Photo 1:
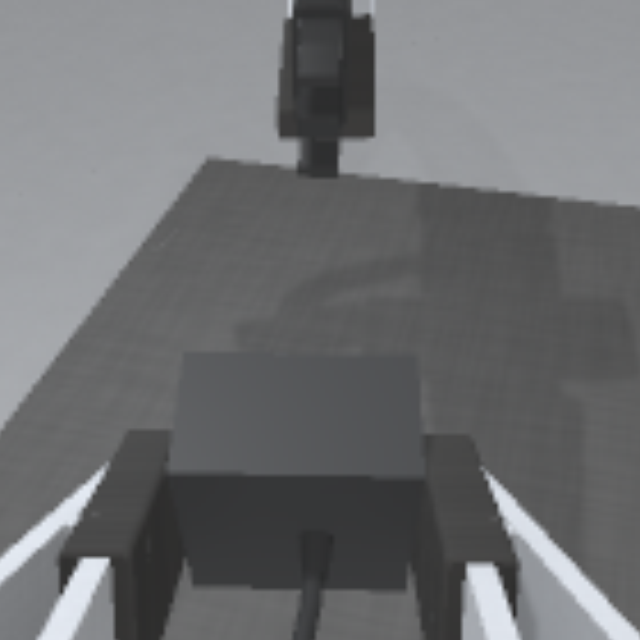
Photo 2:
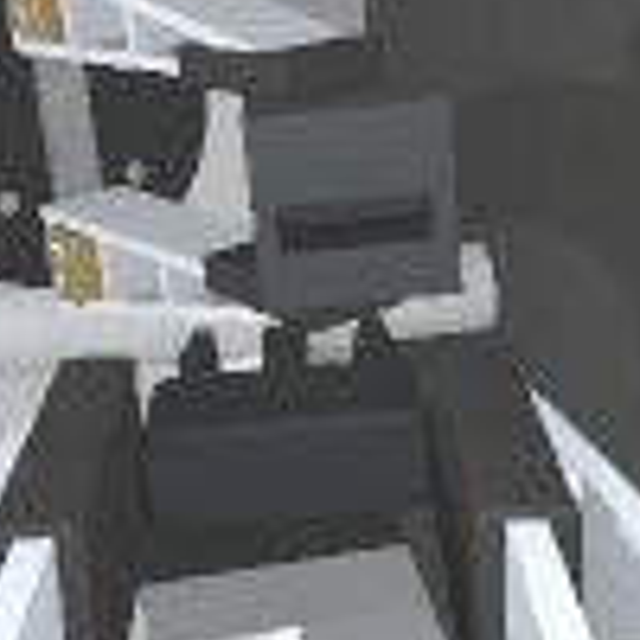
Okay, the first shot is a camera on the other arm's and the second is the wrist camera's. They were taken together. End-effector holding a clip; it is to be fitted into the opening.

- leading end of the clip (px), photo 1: (318, 128)
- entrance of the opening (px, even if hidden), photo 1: (318, 421)
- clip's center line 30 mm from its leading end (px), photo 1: (322, 32)
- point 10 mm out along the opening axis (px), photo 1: (319, 369)
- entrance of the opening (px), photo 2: (355, 223)
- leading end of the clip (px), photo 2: (288, 350)
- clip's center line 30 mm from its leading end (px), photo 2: (287, 464)
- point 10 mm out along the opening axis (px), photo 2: (358, 241)
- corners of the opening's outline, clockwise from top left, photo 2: (274, 206), (433, 190), (436, 239), (279, 255)
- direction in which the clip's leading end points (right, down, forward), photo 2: [0.04, -0.31, 0.95]
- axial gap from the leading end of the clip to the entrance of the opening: 56.3 mm
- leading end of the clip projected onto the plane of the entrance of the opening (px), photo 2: (289, 223)
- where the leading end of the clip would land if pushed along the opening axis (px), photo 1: (311, 378)

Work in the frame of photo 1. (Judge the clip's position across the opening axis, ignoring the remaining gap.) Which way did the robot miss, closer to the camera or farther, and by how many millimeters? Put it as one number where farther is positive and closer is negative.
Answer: -10.5 mm

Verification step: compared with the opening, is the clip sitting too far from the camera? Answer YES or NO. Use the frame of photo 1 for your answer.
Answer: NO

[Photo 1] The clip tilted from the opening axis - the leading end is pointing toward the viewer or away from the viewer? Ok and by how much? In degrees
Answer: 0°

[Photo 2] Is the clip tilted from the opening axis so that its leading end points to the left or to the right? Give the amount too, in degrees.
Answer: 0°
